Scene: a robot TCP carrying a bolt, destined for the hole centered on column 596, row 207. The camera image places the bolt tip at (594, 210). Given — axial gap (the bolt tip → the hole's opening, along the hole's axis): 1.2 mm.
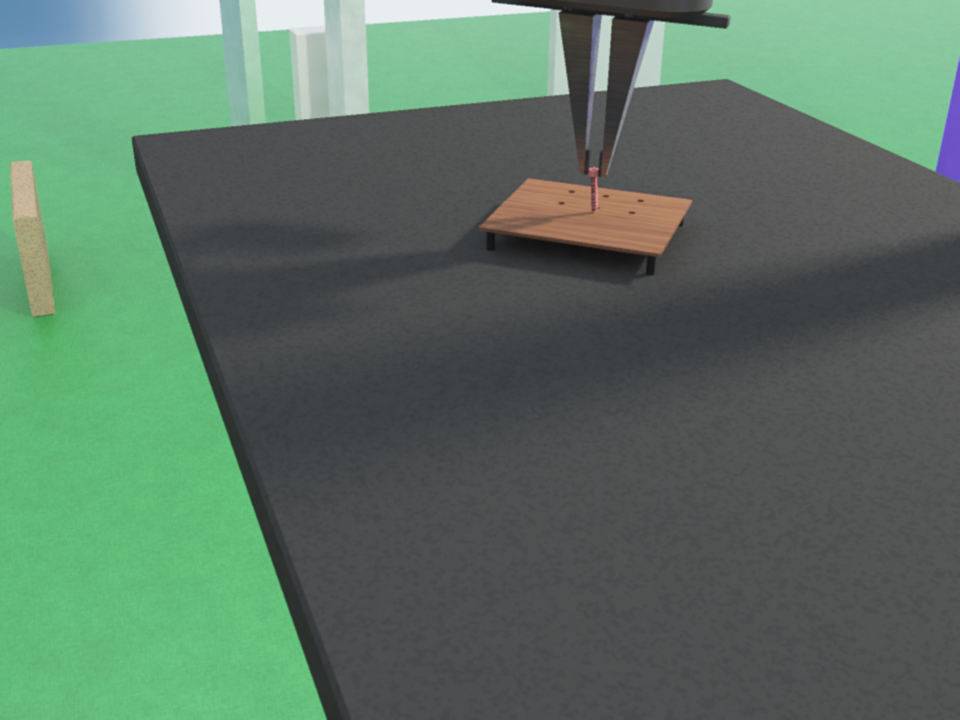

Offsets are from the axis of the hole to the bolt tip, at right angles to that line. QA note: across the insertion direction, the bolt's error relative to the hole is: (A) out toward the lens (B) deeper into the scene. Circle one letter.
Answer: A

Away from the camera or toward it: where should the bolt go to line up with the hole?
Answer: Away from it

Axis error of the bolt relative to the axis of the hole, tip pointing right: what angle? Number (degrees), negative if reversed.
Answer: +4.2

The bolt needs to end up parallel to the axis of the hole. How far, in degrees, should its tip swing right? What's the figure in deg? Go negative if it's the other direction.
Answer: -4.2

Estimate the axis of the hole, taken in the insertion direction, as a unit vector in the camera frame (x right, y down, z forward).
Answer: [-0.01, 0.88, 0.48]

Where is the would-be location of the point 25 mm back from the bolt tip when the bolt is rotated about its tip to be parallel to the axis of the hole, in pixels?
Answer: (596, 170)

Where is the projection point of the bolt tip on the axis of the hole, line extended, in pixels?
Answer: (596, 206)

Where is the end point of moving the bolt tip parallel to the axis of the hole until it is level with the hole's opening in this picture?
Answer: (594, 212)
